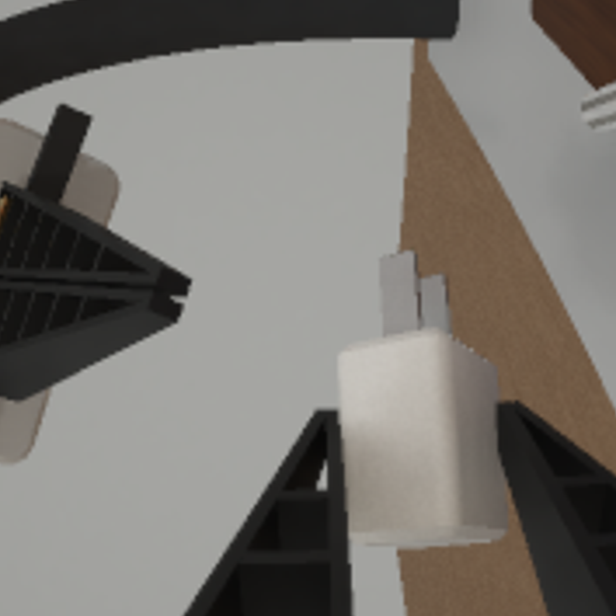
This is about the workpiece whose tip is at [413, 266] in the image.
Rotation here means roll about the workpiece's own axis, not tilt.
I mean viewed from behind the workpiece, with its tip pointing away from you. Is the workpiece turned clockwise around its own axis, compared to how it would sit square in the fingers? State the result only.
No
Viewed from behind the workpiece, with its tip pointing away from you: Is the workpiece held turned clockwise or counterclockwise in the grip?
Counterclockwise
